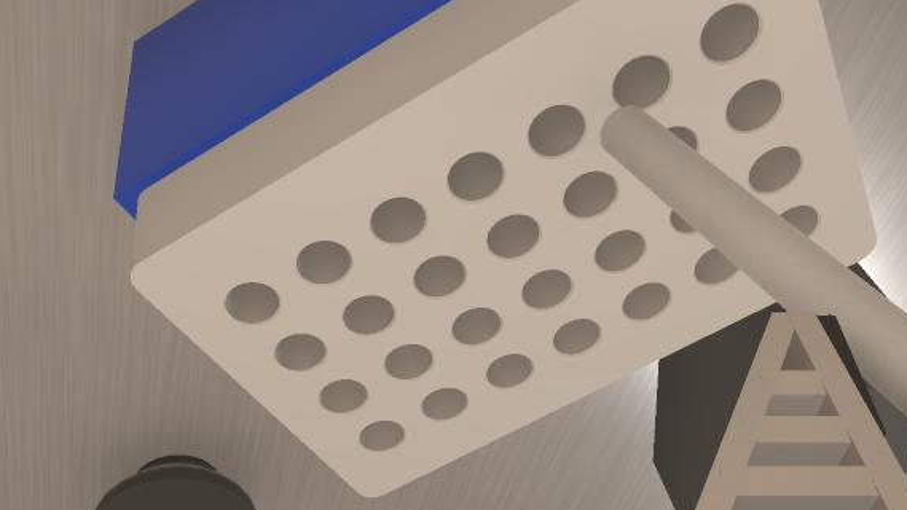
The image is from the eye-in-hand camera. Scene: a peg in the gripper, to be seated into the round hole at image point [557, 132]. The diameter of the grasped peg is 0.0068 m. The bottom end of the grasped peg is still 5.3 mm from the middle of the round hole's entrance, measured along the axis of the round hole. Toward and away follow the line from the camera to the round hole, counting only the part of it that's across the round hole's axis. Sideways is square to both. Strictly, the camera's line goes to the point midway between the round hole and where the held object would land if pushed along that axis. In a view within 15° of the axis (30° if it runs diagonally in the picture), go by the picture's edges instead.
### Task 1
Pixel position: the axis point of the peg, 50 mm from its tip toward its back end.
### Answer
(898, 357)
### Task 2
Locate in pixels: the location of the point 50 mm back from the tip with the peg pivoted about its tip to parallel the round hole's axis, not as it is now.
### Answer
(799, 405)
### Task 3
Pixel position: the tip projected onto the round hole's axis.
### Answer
(568, 152)
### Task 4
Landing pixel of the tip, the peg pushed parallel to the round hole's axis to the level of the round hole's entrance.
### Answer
(607, 108)
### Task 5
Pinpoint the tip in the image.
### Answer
(620, 127)
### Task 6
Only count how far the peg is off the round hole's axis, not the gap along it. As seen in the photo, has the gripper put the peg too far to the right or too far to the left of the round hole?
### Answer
It has put it too far to the right.
